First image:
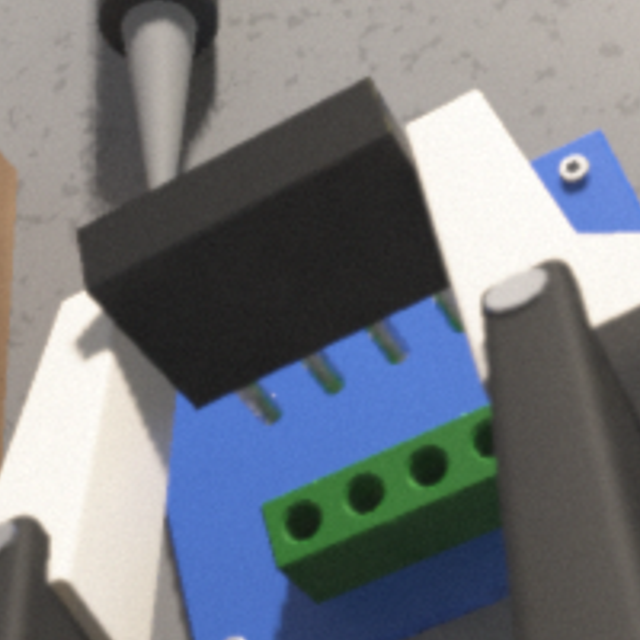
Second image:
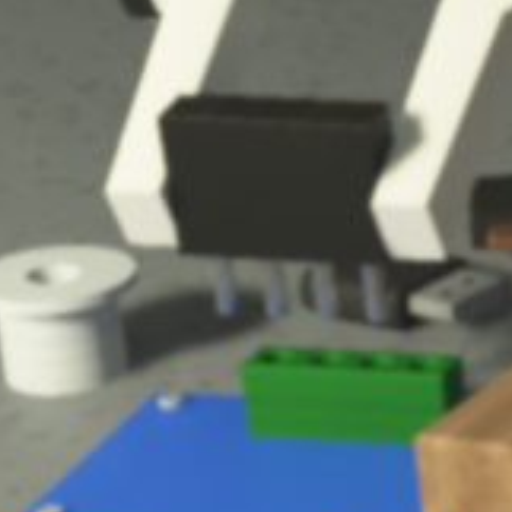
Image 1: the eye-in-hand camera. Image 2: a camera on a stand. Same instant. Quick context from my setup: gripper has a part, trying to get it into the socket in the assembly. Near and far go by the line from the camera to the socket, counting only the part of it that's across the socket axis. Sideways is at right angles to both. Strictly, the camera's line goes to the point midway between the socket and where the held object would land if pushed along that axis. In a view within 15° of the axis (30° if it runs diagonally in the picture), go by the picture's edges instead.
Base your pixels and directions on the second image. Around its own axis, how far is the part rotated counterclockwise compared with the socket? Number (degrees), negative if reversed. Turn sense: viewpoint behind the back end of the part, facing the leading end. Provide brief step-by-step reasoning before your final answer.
Across its leading end, its midline runs from [219, 309] to [387, 318]
Matched to the socket, that would run from [220, 308] to [387, 319]
So it's rolled about 1° counterclockwise
So: 1
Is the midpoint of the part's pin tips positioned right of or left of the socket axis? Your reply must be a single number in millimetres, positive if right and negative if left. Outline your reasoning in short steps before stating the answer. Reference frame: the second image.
Leading end at [303, 313], socket at [350, 360]
Gap along the axis ≈ 10.8 mm
Pushed straight in, it lands at [311, 379]
Its miss has a component of 40.8 px left
Scale that way ≈ 6.65 px/mm
Offset = 40.8 / 6.65 = 6.1 mm
So: -6.1
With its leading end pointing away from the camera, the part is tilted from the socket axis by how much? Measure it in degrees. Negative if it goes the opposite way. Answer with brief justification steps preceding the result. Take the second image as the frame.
Leading end at [303, 313]
30 mm back along its center line: [275, 133]
If it were straight, that would be at [280, 126]
The difference has a component of 5.6 px towards the camera
At about 2.11 px/mm, that's 5.6 / 2.11 = 2.7 mm
Its back end leans asin(2.7 / 30) = 5° that way, so its leading end points away from the camera
So: 5
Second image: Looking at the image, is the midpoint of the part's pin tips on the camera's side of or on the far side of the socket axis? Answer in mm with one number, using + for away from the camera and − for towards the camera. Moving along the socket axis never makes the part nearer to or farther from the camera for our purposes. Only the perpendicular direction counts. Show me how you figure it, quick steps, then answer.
The second image: leading end at [303, 313], socket at [350, 360]
The first image: leading end at [365, 368], socket at [395, 480]
Let g be the gap along the axis, d the offset away from the second image's camera, and s the offset to the right in the second image
s ≈ -6.1 mm
In the second image it looks 7.7 mm out along the axis: 0.93 g + 0.36 d = 7.7
In the first image it looks 11.5 mm out along the axis: 0.51 g - 0.86 d - 0.07 s = 11.5
Solving: g = 10.8 mm, d = -6.5 mm
So: -6.5
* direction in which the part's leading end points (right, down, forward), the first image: [0.44, 0.57, 0.69]
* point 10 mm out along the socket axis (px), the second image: [343, 299]
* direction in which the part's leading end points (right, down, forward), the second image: [0.03, 0.86, 0.51]
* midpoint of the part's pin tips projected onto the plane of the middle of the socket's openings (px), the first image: [398, 410]
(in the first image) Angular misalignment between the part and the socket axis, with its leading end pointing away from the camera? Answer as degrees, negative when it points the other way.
-5
